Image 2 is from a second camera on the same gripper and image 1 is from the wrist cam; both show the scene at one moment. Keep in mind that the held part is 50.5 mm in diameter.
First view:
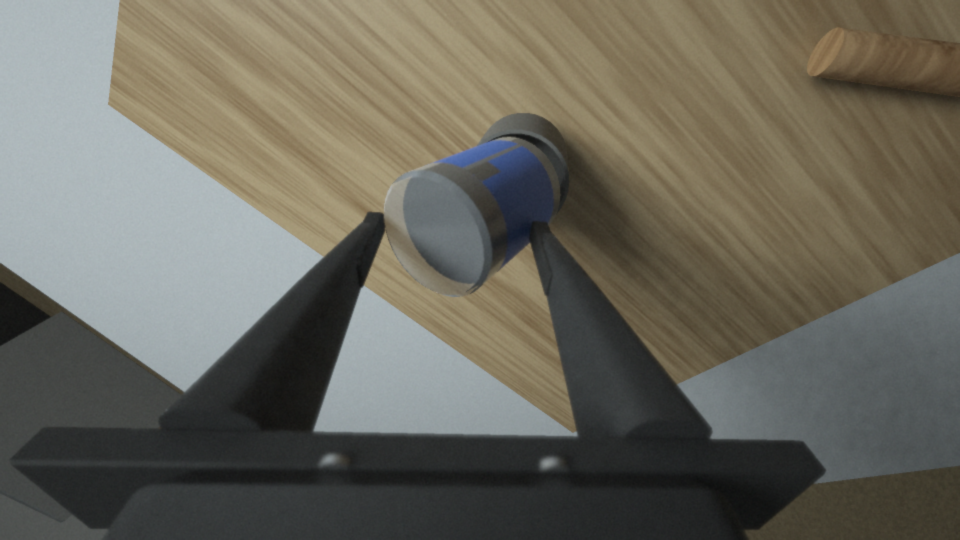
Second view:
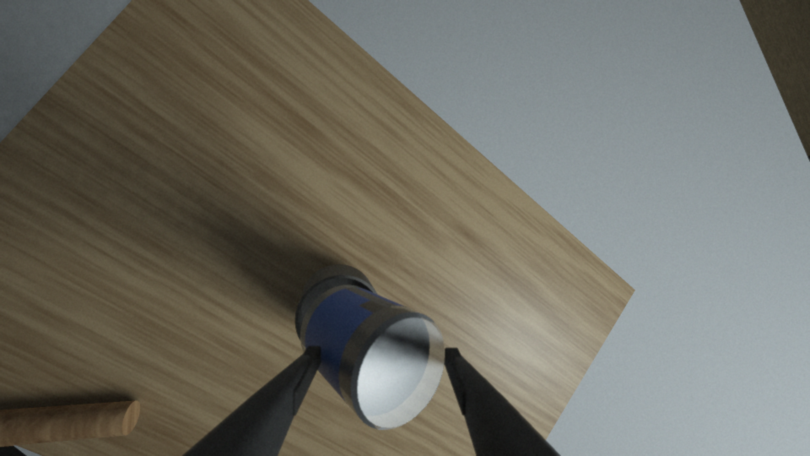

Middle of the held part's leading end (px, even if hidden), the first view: (513, 189)
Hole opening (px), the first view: (515, 184)
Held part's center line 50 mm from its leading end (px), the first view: (454, 225)
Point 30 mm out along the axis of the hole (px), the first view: (508, 207)
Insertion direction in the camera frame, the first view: [0.18, -0.54, 0.82]
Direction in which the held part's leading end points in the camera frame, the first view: [0.54, -0.44, 0.72]
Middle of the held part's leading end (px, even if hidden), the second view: (341, 325)
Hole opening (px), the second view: (340, 318)
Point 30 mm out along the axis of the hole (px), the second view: (343, 336)
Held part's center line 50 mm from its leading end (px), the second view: (386, 357)
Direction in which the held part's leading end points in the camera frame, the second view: [-0.59, -0.05, 0.80]
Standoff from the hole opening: 10.4 mm
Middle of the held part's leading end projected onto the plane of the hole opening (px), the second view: (340, 320)
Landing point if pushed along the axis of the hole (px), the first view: (515, 182)
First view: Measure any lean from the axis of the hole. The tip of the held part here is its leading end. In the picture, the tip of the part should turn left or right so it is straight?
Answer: left
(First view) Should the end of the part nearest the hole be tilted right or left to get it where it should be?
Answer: left
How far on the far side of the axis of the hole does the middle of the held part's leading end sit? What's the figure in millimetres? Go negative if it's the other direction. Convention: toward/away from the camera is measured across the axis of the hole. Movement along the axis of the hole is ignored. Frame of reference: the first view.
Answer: -1.4
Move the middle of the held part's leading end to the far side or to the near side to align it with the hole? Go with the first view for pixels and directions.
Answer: Far side
